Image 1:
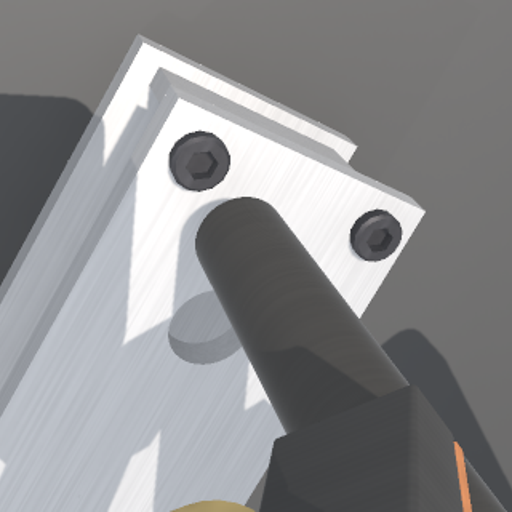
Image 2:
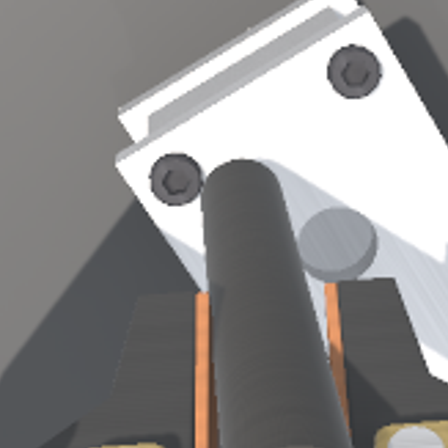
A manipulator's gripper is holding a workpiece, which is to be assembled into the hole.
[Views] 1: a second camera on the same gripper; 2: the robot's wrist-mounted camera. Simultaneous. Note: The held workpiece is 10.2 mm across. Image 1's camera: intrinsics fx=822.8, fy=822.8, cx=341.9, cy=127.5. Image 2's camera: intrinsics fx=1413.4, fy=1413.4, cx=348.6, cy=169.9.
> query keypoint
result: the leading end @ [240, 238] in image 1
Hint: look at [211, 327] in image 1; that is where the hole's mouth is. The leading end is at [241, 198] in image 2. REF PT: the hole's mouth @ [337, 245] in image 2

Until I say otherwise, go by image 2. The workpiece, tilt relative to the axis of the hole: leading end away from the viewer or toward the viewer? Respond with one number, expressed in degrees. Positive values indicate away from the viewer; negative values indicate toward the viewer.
1

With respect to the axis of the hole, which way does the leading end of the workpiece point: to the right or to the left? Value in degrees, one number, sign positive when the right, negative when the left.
1

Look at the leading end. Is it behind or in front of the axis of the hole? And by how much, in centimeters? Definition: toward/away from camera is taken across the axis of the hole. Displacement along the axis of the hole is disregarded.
in front, 1.3 cm

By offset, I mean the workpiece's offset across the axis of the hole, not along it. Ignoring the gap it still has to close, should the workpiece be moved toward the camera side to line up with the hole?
No
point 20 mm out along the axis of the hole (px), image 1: [257, 434]
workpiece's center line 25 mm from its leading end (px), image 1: [321, 367]
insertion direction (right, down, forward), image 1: [-0.38, -0.35, 0.86]
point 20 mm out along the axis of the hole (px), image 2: [359, 304]
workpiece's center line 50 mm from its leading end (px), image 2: [270, 360]
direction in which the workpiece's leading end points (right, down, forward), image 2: [-0.12, -0.28, 0.95]
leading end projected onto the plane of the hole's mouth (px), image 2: [238, 181]
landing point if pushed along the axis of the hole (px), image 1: [224, 212]
